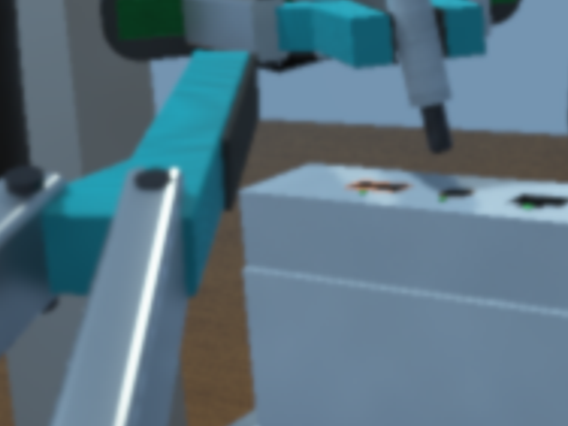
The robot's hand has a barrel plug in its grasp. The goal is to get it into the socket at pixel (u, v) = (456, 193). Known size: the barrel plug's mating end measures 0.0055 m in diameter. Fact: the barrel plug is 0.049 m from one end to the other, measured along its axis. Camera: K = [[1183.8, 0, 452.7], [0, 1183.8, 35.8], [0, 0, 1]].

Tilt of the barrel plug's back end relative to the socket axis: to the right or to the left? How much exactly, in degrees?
Left, 8 degrees
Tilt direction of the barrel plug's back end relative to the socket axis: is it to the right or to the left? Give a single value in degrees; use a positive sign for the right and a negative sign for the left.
-8
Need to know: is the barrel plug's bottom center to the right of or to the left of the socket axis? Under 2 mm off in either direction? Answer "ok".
Left
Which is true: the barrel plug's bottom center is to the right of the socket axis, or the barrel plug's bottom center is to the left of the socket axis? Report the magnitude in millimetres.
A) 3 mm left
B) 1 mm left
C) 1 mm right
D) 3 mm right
A
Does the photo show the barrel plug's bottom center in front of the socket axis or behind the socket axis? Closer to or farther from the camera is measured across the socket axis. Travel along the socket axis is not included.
Behind
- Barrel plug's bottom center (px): (442, 151)
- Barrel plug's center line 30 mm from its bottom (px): (412, 17)
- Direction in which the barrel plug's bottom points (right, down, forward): [0.21, 0.97, 0.07]
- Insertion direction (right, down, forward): [0.07, 0.99, 0.12]
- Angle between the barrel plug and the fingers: 85 degrees
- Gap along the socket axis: 7 mm
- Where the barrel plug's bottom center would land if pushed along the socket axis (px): (444, 180)
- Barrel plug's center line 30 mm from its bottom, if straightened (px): (432, 15)
